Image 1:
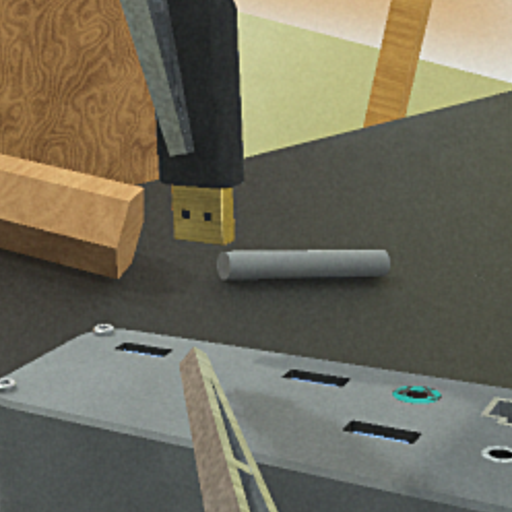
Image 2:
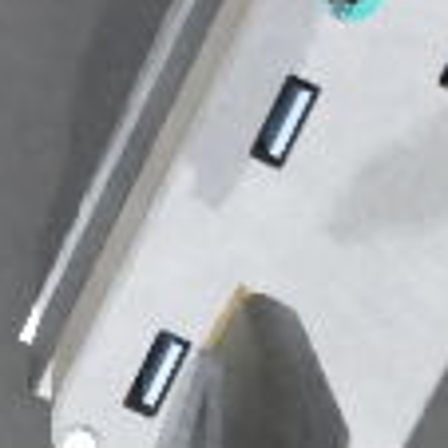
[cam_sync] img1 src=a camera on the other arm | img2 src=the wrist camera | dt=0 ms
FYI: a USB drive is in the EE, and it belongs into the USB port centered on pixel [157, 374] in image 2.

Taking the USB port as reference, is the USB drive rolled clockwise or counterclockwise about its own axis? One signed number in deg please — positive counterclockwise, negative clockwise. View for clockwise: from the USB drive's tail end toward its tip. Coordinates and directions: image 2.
-5
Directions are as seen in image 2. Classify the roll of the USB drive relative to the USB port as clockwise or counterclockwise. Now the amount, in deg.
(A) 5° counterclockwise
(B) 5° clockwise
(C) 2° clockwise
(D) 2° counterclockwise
B
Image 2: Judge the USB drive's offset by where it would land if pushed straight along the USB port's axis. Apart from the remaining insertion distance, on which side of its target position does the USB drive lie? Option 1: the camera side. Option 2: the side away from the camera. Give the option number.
1
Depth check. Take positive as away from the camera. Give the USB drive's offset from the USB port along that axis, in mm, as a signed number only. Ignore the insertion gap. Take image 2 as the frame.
-13
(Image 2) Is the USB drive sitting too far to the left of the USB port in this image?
No
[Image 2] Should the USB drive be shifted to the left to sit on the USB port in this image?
Yes
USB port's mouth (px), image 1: (143, 349)
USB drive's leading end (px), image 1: (204, 240)
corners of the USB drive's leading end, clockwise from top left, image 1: (173, 239), (186, 234), (235, 240), (223, 245)
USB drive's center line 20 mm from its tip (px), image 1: (199, 144)
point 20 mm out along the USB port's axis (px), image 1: (137, 261)
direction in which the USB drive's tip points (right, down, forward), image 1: [0.08, 0.98, 0.18]
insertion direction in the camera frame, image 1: [0.08, 0.98, 0.18]
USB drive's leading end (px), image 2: (230, 331)
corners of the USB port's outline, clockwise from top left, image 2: (160, 327), (193, 342), (154, 420), (121, 405)
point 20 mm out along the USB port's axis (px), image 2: (164, 427)
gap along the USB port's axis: 26 mm
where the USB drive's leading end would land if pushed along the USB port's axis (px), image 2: (212, 271)
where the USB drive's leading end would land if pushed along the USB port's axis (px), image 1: (210, 361)
